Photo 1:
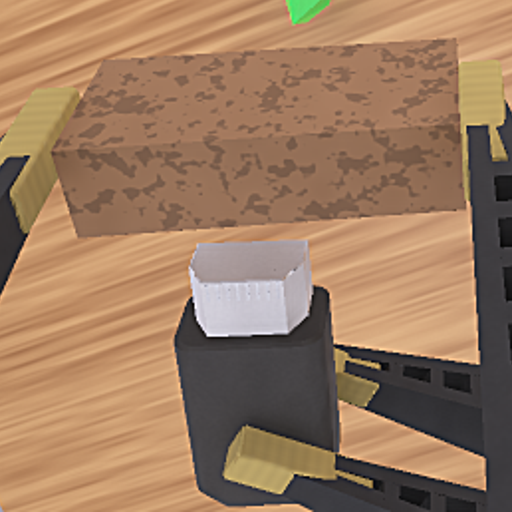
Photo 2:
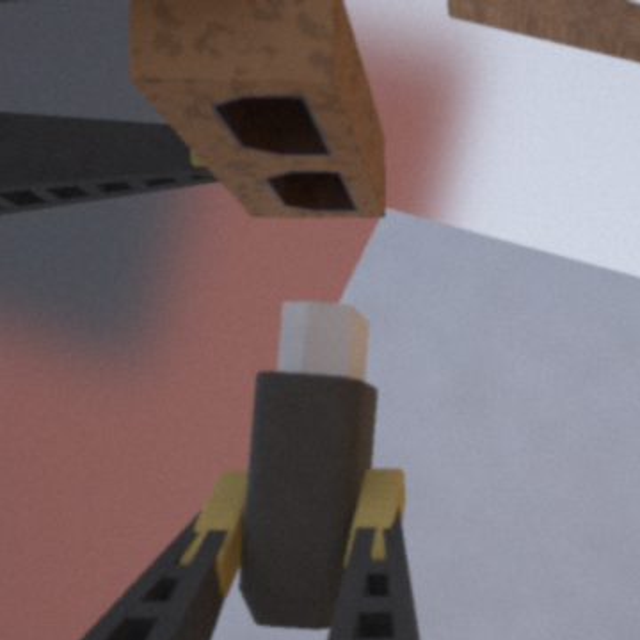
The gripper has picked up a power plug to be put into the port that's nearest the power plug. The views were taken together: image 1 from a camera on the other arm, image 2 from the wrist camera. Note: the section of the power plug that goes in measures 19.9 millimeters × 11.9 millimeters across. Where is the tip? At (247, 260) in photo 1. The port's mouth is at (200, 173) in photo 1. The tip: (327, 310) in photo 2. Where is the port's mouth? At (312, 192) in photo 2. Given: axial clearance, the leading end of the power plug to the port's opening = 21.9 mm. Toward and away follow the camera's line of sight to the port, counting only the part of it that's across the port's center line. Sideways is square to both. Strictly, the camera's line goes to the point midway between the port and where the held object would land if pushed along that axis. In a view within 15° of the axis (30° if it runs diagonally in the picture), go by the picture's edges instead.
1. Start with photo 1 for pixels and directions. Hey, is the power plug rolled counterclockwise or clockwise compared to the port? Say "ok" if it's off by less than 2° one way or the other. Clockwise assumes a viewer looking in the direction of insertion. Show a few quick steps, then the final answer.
Across its tip, its midline runs from (190, 262) to (304, 258)
Matched to the port, that would run from (190, 262) to (304, 258)
So it's rolled about 0°
So: ok

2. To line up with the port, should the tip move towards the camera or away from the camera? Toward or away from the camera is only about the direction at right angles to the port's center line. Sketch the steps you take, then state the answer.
Photo 1: tip at (247, 260), port at (200, 173)
Photo 2: tip at (327, 310), port at (312, 192)
Let g be the gap along the axis, d the offset away from photo 1's camera, and s the offset to the right in photo 1
s ≈ 4.3 mm
In photo 1 it looks 17.0 mm out along the axis: 0.83 g - 0.56 d + 0.01 s = 17.0
In photo 2 it looks 2.5 mm across the axis (right is positive): 0.99 d + 0.11 s = 2.5
Solving: g = 21.8 mm, d = 2.0 mm
So: Towards

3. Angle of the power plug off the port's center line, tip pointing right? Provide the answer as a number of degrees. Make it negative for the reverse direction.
4

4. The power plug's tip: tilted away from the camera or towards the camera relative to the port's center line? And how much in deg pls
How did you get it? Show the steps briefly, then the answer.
Tip at (247, 260)
30 mm back along its center line: (263, 391)
If it were straight, that would be at (272, 379)
The difference has a component of 8.5 px towards the camera
At about 3.92 px/mm, that's 8.5 / 3.92 = 2.2 mm
Its tail end leans asin(2.2 / 30) = 4° that way, so its tip points away from the camera
So: Away, 4°
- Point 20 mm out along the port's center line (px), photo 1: (222, 266)
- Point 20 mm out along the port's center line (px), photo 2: (312, 304)
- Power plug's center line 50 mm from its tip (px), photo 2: (303, 601)
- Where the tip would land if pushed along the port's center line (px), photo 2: (327, 185)
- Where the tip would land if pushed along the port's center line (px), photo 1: (226, 159)

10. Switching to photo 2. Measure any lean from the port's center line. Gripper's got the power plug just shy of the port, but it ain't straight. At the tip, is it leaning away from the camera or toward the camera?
Toward
